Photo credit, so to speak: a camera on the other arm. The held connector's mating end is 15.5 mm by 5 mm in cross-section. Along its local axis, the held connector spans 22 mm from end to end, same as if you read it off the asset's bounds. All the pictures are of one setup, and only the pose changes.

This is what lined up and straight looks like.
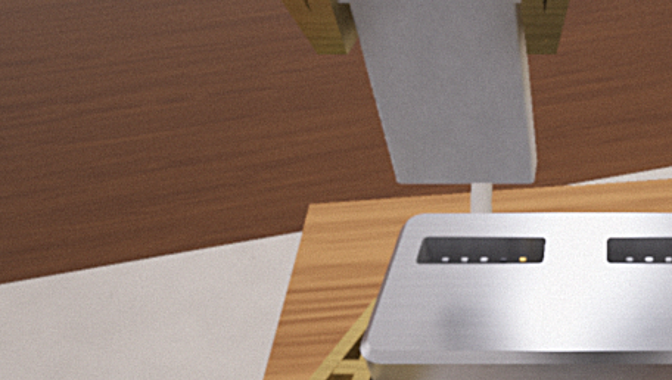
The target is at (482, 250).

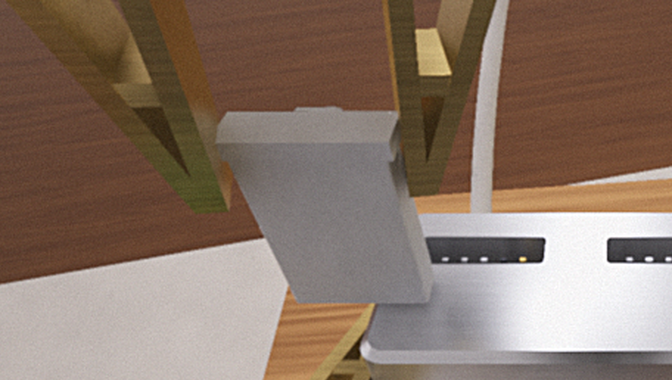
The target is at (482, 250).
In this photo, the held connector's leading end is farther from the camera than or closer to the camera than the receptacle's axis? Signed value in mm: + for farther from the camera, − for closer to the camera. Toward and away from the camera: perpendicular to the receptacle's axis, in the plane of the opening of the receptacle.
-3.2
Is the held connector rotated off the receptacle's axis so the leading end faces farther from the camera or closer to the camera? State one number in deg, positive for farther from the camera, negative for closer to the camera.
2
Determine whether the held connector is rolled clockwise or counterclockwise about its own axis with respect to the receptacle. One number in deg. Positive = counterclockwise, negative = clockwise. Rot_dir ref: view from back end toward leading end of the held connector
0
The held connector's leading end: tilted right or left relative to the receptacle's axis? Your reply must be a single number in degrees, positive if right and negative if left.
1
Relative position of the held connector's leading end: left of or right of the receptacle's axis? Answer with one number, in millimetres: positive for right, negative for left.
-14.6
